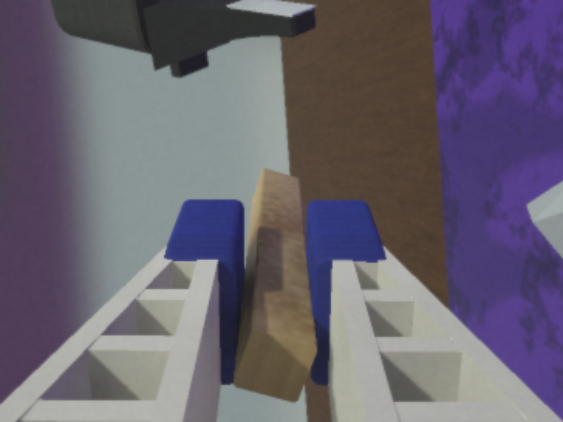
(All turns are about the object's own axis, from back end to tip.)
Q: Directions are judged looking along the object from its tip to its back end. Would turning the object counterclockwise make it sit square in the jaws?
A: no
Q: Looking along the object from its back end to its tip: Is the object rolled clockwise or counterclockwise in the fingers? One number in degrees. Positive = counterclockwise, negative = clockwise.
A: -17
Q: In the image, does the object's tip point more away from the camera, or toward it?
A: away
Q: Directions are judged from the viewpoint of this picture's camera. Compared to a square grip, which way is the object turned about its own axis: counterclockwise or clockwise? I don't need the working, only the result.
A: clockwise
